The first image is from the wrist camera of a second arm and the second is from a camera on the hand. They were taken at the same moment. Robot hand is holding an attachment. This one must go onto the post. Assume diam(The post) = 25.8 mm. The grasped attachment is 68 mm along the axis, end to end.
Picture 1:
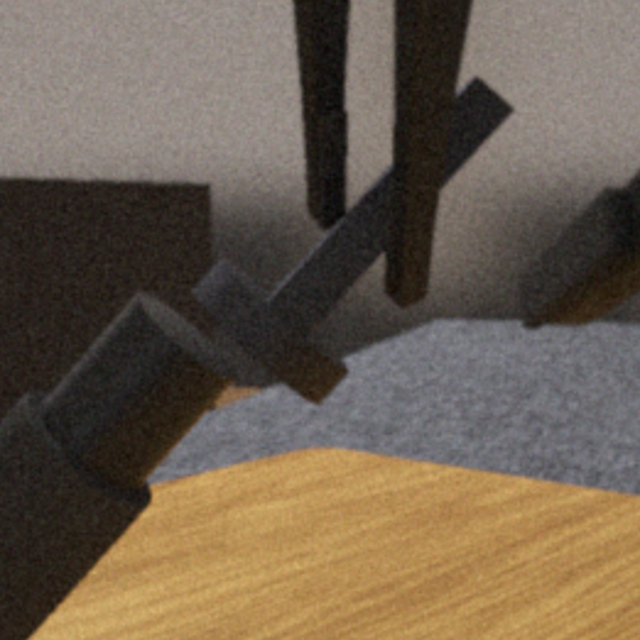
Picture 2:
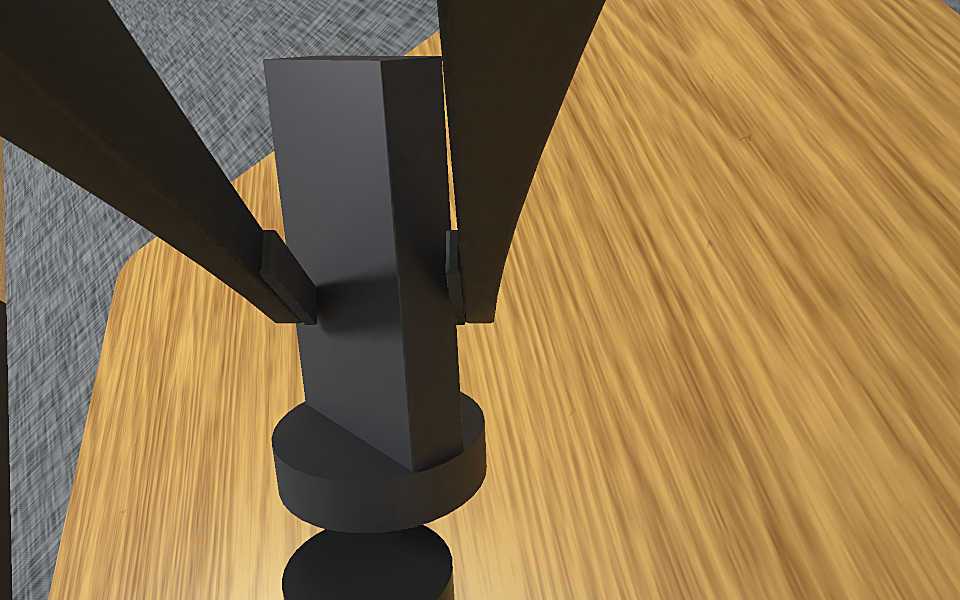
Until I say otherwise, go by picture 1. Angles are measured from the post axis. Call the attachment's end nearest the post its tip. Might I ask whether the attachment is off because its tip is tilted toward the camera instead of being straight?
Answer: Yes
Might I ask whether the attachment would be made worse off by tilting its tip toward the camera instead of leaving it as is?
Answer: Yes
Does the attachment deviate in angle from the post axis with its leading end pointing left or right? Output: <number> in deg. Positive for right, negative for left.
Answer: -1
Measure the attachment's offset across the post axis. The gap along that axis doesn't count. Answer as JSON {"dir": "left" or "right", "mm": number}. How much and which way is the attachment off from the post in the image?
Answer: {"dir": "right", "mm": 12.0}
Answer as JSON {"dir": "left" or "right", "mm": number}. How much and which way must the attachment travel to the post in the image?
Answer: {"dir": "left", "mm": 12.0}
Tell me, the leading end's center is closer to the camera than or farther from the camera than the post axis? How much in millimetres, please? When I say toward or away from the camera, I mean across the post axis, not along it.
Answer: Farther, 13.0 mm
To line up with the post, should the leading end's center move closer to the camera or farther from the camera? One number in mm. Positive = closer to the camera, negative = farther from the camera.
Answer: 13.0
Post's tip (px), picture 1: (187, 335)
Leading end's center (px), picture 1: (256, 347)
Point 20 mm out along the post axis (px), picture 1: (254, 259)
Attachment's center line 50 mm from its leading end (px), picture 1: (422, 166)
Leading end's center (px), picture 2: (383, 472)
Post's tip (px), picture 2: (368, 568)
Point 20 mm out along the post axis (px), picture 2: (356, 455)
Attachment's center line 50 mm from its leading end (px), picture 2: (356, 181)
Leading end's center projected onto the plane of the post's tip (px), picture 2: (386, 499)
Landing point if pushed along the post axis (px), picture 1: (239, 366)
